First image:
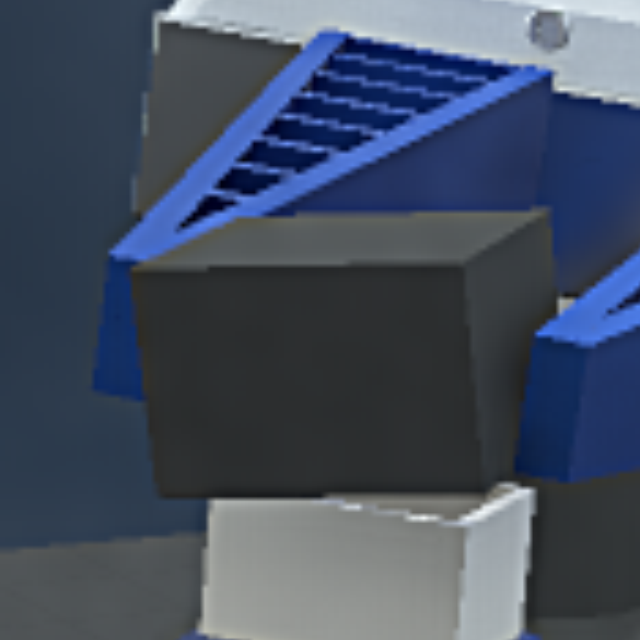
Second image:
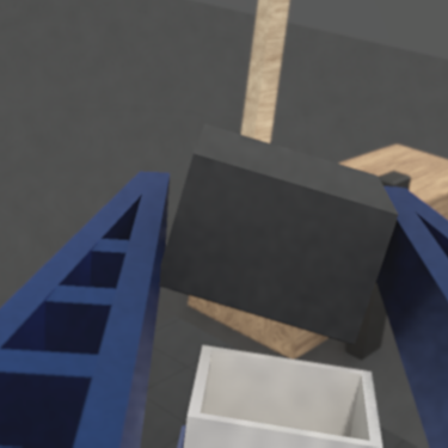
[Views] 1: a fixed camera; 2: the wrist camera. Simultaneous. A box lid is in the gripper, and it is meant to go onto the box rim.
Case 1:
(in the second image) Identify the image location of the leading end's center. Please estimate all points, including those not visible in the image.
(255, 286)
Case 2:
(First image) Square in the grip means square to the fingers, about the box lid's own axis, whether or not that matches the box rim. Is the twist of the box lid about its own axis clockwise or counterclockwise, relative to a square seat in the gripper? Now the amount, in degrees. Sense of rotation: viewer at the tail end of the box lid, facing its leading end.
Clockwise, 4 degrees
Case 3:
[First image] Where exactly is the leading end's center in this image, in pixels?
(368, 463)
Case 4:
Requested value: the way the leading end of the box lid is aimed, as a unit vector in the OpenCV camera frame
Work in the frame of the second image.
[-0.28, 0.95, 0.16]
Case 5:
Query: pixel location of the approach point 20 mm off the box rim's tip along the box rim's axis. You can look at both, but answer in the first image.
(396, 246)
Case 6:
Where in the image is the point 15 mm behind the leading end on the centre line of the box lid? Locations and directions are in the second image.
(287, 183)
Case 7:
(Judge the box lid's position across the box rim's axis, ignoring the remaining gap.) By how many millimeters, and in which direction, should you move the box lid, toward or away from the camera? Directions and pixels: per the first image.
15.9 mm away from the camera
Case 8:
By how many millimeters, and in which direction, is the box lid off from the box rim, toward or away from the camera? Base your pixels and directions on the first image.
15.9 mm toward the camera
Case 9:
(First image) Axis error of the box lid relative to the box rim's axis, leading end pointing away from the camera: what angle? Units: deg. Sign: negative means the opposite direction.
+1
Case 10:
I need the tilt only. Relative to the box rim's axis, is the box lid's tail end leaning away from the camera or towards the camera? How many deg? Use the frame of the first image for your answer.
Towards, 1 degree
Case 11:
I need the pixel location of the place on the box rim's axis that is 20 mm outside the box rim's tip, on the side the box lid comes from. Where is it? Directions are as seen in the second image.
(309, 237)
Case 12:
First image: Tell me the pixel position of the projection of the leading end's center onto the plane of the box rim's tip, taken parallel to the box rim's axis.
(362, 534)
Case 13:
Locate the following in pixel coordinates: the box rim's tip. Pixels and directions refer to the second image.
(285, 392)
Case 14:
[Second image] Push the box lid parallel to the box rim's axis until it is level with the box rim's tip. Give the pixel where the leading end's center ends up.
(249, 324)
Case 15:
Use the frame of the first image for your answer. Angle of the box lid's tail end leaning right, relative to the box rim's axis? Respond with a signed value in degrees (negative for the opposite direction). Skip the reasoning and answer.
-10
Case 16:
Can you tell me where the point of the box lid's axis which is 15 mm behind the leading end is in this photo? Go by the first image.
(348, 272)
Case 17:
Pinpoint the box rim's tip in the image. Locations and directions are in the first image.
(376, 486)
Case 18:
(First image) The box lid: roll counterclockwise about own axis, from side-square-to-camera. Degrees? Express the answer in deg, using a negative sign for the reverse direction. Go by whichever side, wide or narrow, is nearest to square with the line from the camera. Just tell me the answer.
-23
